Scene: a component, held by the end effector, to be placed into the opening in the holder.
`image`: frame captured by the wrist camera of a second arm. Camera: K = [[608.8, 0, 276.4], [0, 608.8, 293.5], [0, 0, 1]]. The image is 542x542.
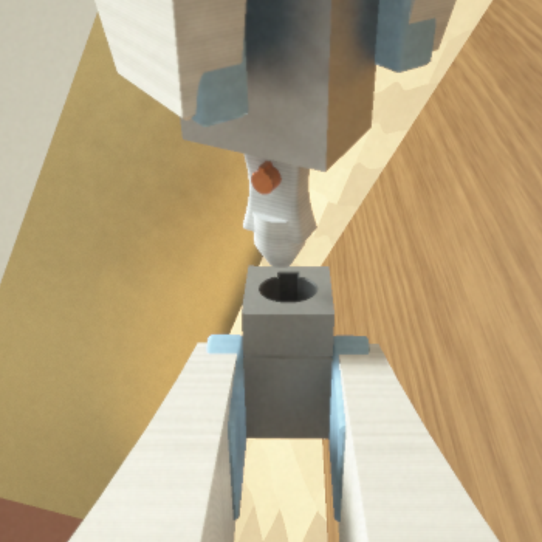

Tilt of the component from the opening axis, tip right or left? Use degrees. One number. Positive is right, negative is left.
1

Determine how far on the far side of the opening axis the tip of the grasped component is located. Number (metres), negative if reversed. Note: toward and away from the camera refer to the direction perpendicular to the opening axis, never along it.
-0.0003

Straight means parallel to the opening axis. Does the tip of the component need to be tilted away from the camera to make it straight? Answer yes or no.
no

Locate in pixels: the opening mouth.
(288, 288)

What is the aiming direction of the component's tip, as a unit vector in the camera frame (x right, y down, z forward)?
[0.02, 0.78, 0.62]

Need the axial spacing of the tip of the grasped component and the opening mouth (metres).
0.0049 m

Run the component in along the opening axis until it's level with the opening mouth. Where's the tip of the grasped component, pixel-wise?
(280, 289)

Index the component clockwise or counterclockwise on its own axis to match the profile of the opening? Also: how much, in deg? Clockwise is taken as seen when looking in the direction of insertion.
counterclockwise, 28°

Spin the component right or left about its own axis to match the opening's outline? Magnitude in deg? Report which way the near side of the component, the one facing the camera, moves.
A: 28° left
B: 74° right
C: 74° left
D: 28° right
D
